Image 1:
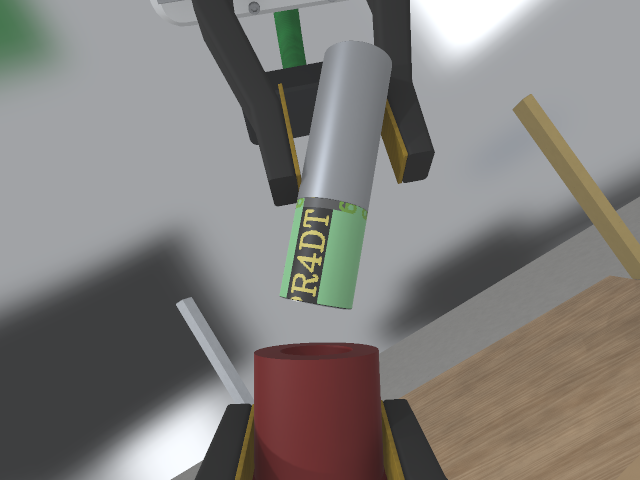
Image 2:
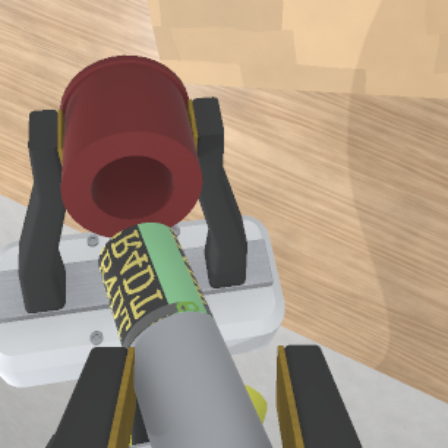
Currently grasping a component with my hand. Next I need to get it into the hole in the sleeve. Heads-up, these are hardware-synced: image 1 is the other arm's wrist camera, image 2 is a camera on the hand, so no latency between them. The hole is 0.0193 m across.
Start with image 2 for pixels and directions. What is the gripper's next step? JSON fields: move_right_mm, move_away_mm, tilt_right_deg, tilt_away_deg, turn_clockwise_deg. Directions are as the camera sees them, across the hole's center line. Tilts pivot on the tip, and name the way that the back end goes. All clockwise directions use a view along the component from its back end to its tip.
{"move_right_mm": 0.1, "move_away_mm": -8.2, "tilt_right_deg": -11, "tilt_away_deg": -1, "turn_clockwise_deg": 0}
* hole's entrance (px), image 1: (316, 349)
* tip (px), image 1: (315, 303)
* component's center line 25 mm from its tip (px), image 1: (332, 206)
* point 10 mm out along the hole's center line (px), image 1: (315, 311)
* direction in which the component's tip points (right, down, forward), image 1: [-0.17, 0.98, -0.12]
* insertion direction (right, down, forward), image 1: [0.03, 0.99, -0.13]
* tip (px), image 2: (138, 252)
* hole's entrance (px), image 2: (133, 188)
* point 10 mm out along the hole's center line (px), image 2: (136, 218)
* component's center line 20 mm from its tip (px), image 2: (165, 325)
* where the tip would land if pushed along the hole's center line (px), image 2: (135, 214)
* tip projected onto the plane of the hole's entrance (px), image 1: (316, 354)

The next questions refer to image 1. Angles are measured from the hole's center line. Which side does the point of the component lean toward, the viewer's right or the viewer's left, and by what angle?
The viewer's left, 11°
